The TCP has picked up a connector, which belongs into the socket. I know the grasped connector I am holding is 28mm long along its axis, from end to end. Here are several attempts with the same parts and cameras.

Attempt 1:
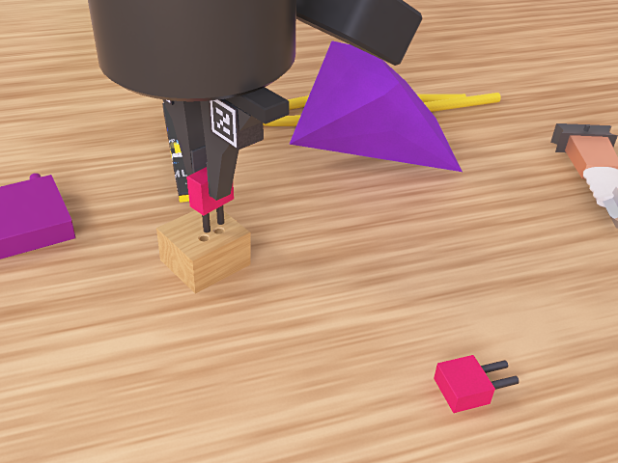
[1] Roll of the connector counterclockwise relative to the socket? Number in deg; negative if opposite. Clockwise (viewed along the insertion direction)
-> 5

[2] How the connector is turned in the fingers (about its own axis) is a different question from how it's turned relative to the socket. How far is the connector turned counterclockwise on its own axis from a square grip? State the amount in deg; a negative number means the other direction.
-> 5

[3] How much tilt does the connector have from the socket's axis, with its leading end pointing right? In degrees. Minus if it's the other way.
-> 1

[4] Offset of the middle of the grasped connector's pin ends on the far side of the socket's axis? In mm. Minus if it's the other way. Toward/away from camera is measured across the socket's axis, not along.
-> 4.8

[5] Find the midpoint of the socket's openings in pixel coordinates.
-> [211, 234]

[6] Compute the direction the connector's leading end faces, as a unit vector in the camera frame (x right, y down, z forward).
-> [-0.02, 0.79, 0.62]

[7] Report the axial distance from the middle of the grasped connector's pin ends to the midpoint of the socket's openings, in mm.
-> 0.2

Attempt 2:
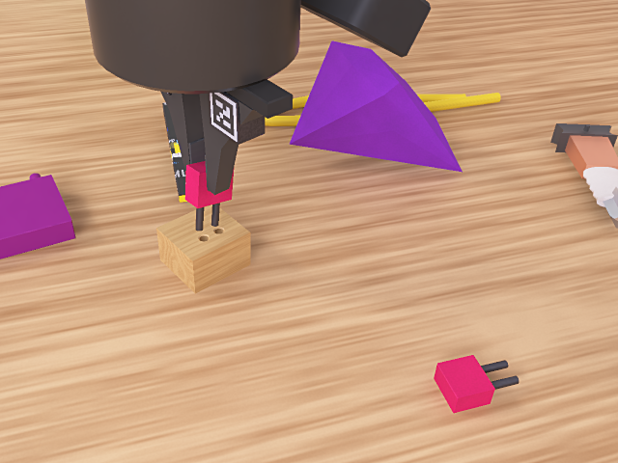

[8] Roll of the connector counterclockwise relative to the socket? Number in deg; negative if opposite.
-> 0

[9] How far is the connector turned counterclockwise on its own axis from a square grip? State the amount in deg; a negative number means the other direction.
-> -1

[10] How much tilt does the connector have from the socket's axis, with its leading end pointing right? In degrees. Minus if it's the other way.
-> -6

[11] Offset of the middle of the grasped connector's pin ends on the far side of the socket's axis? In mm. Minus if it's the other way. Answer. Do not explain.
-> -5.2

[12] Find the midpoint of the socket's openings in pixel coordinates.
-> [211, 234]

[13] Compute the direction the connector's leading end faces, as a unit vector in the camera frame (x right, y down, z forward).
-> [-0.12, 0.88, 0.47]

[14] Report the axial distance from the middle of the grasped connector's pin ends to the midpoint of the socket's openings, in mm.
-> 8.3

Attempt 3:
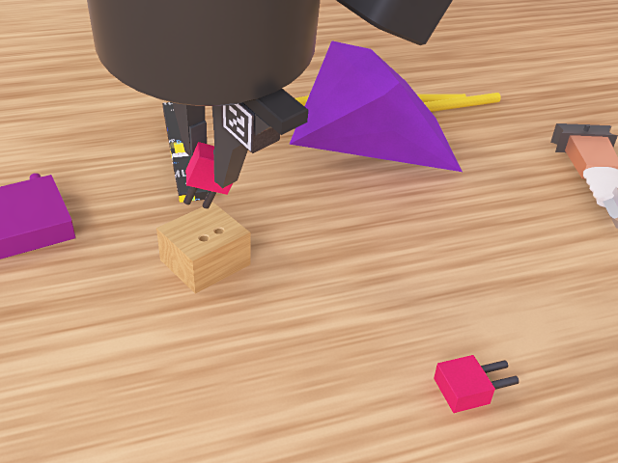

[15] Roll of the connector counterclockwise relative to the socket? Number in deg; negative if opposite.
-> -32

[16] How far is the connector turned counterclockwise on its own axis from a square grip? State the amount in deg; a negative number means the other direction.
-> -32

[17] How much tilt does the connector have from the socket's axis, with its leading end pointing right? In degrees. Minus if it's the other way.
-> -21

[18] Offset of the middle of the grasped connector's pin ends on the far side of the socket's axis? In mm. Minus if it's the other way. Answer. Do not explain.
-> -3.6

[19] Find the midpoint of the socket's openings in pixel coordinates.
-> [211, 234]

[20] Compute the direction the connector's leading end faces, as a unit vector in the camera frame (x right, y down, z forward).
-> [-0.42, 0.65, 0.63]

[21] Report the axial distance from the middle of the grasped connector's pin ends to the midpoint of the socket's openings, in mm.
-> 19.5
